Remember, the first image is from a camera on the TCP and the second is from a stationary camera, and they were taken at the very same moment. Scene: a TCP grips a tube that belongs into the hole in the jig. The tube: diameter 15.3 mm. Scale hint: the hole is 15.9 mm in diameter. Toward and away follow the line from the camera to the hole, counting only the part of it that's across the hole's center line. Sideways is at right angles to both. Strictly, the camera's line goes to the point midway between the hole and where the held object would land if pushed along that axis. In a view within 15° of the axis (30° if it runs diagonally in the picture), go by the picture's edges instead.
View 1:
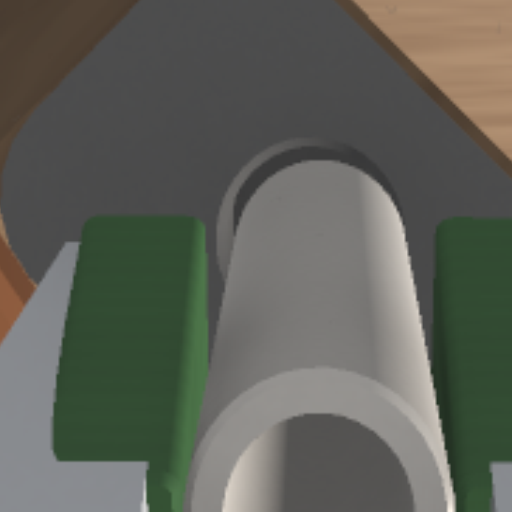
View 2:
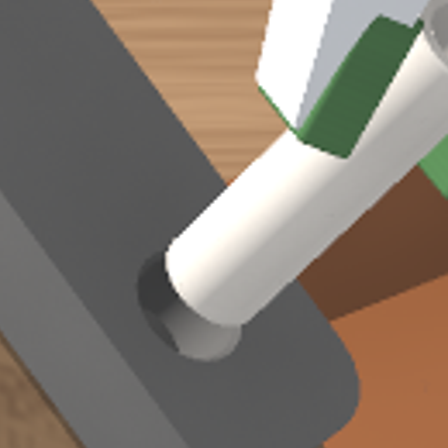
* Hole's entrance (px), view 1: (310, 237)
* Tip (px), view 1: (320, 250)
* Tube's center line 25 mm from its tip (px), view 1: (319, 335)
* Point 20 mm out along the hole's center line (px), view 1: (310, 274)
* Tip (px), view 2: (212, 279)
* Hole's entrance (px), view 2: (189, 305)
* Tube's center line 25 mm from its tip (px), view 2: (317, 179)
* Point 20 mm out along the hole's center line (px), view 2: (271, 237)
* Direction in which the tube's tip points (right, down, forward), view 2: [-0.45, 0.45, 0.78]
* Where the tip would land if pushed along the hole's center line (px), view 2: (184, 303)
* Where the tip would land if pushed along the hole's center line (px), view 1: (320, 237)

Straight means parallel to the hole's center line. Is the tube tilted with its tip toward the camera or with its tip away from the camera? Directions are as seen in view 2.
It's tilted 4.2° with its tip toward the camera.

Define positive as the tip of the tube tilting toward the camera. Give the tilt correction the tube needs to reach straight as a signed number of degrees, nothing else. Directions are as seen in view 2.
-4.2

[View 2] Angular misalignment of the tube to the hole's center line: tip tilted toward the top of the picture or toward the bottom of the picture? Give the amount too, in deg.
3.2 deg down

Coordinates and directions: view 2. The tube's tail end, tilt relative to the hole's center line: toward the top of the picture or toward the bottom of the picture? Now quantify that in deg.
3.2 deg up
